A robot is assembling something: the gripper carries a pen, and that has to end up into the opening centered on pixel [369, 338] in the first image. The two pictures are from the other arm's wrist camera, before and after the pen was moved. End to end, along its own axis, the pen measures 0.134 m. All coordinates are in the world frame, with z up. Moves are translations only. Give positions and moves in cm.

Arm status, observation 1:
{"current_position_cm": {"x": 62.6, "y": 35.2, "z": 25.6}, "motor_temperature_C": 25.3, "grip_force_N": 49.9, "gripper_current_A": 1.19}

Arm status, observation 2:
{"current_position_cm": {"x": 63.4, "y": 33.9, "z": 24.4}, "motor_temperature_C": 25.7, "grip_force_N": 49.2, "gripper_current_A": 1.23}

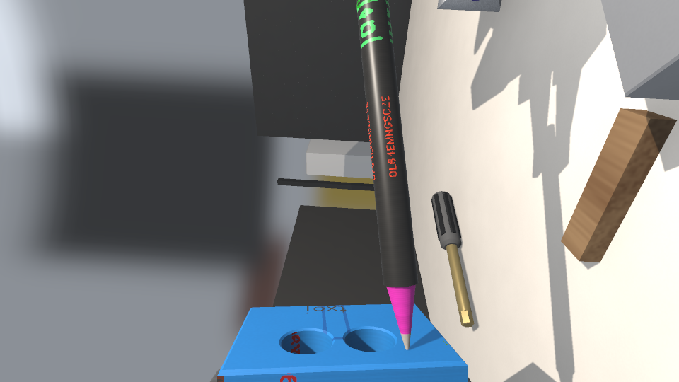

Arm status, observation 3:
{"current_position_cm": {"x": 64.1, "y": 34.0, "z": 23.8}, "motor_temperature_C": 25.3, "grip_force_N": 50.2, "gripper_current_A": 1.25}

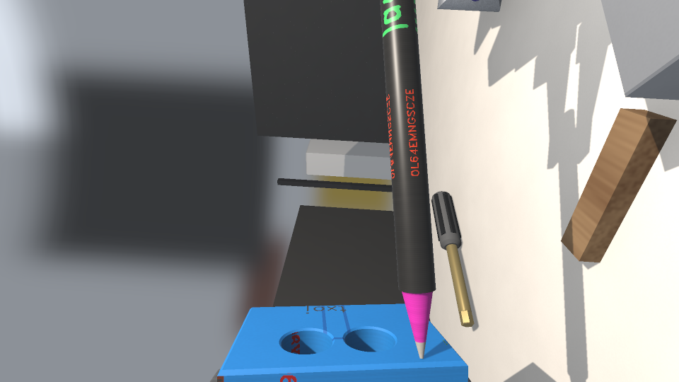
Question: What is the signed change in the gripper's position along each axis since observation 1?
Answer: {"x": 1.5, "y": -1.2, "z": -1.8}
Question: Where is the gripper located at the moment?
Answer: {"x": 64.1, "y": 34.0, "z": 23.8}
